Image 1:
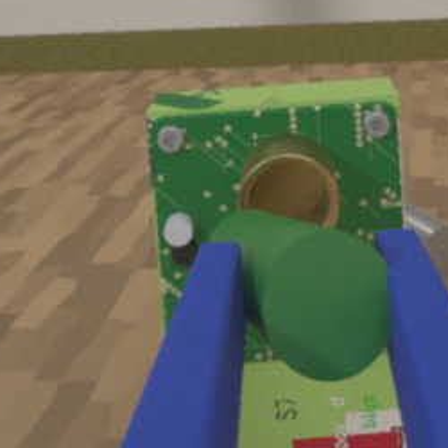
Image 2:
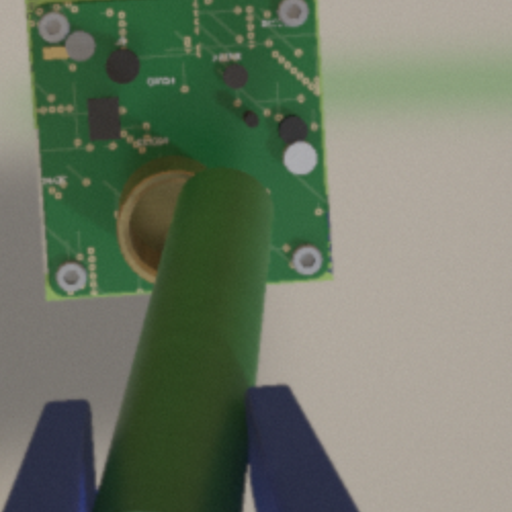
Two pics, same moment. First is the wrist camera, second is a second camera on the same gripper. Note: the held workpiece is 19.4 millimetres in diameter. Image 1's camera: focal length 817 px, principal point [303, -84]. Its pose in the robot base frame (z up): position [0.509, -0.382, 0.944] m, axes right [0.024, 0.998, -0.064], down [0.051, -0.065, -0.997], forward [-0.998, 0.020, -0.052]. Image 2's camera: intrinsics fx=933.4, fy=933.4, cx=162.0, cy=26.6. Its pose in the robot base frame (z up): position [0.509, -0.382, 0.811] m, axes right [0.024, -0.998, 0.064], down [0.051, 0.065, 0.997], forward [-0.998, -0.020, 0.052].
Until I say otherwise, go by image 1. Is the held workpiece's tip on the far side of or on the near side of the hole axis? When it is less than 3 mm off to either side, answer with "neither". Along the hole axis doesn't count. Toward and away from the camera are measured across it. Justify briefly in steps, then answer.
Image 1: tip at [248, 254], hole at [288, 205]
Image 2: tip at [224, 209], hole at [175, 229]
Let g be the gap along the axis, d the offset away from image 1's camera, and s the offset to the right in image 1
s ≈ -9.0 mm
In image 1 it looks 10.4 mm out along the axis: 0.38 g + 0.92 d + 0.05 s = 10.4
In image 2 it looks -2.6 mm out along the axis: 0.26 g - 0.95 d - 0.18 s = -2.6
Solving: g = 10.7 mm, d = 7.4 mm
Final answer: Far side

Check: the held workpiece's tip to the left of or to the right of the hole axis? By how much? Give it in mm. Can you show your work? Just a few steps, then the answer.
Tip at [248, 254], hole at [288, 205]
Gap along the axis ≈ 10.6 mm
Pushed straight in, it lands at [250, 233]
Its miss has a component of 37.3 px left
Scale that way ≈ 4.13 px/mm
Offset = 37.3 / 4.13 = 9.0 mm
Final answer: Left, 9.0 mm

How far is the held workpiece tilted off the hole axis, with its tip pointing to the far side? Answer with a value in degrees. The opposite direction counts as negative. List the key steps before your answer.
Tip at [248, 254]
50 mm back along its center line: [291, 280]
If it were straight, that would be at [235, 392]
The difference has a component of 100.3 px to the near side
At about 5.71 px/mm, that's 100.3 / 5.71 = 17.6 mm
Its tail end leans asin(17.6 / 50) = 21° that way, so its tip points to the far side
Final answer: 21

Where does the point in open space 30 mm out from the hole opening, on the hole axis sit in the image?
[289, 264]

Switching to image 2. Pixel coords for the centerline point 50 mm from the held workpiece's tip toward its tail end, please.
[189, 397]

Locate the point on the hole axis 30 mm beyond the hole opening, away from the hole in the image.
[182, 274]

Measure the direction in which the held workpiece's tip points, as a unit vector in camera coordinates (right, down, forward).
[0.17, -0.39, 0.91]

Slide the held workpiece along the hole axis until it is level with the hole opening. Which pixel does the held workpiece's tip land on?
[220, 196]
